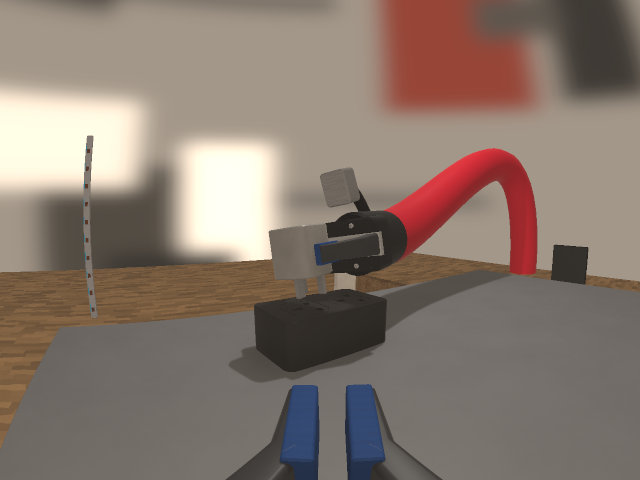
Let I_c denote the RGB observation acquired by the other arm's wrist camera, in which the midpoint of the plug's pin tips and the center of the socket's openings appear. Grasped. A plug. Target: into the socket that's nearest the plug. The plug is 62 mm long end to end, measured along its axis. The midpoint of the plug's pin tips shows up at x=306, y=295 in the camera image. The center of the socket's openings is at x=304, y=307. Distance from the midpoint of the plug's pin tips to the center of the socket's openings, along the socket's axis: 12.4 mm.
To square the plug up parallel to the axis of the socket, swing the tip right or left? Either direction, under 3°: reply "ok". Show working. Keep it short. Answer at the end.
Tip at x=306, y=295
50 mm back along its center line: x=298, y=240
If it were straight, that would be at x=306, y=240
The difference has a component of 7.8 px left
At about 1.14 px/mm, that's 7.8 / 1.14 = 6.8 mm
Its rear end leans asin(6.8 / 50) = 8° that way, so its tip points right
Final answer: left
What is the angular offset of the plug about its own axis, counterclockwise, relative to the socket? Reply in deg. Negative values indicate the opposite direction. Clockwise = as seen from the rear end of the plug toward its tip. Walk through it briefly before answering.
Across its tip, its midline runs from x=295, y=295 to x=319, y=296
Matched to the socket, that would run from x=298, y=294 to x=315, y=297
So it's rolled about 16° counterclockwise
Final answer: +16
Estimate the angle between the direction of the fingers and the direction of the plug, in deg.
90
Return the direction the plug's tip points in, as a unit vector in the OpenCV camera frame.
[0.14, 0.99, 0.00]
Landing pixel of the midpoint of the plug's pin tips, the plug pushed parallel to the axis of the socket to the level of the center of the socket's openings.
x=306, y=309
